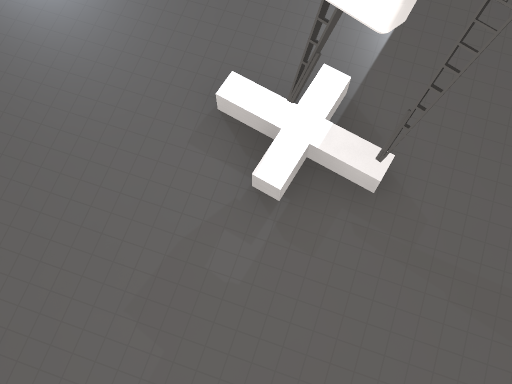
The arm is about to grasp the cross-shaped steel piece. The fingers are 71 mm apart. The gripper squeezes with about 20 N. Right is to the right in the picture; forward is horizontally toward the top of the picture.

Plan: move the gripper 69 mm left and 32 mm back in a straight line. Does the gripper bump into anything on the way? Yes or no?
No
